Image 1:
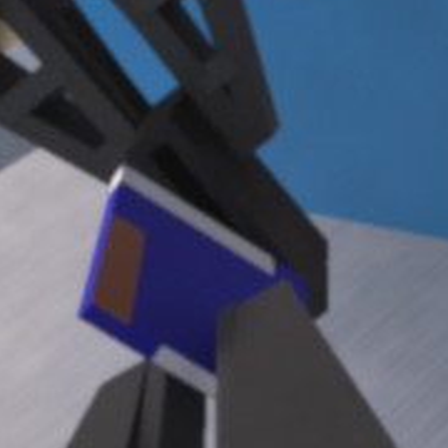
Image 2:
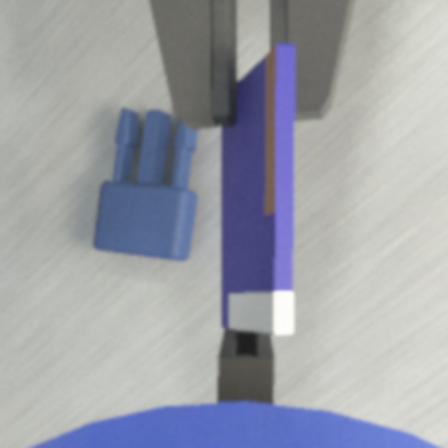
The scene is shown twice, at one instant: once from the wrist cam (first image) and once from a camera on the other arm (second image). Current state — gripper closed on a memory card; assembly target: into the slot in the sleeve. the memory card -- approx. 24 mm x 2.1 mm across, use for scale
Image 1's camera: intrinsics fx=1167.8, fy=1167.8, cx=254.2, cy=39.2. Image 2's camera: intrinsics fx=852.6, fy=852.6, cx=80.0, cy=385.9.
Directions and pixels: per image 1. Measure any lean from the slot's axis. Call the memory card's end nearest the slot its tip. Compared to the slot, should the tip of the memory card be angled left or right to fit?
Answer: Right.

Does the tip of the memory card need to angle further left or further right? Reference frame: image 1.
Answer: Further right

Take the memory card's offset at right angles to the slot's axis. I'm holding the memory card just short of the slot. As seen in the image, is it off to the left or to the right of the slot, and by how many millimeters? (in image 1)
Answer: To the left, 1.9 mm

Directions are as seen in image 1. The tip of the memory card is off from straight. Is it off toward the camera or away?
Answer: toward

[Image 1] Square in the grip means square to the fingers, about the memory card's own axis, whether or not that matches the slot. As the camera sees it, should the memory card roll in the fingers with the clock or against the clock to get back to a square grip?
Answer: with the clock

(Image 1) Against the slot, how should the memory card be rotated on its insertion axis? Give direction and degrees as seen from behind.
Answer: Clockwise 16°

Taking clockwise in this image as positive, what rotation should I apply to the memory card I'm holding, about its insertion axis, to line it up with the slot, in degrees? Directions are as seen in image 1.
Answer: +16°

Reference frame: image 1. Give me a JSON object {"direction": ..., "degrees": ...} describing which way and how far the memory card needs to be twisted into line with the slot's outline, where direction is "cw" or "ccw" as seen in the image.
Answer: {"direction": "cw", "degrees": 16}
